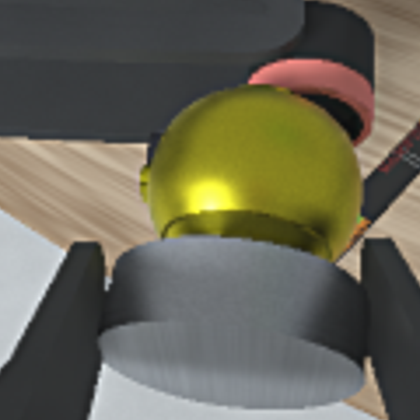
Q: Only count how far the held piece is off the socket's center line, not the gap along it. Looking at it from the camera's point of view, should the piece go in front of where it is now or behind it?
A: behind
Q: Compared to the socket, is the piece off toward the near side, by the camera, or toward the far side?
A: Toward the near side, 4.1 mm.
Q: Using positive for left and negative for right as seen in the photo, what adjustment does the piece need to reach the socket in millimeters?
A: -9.3 mm
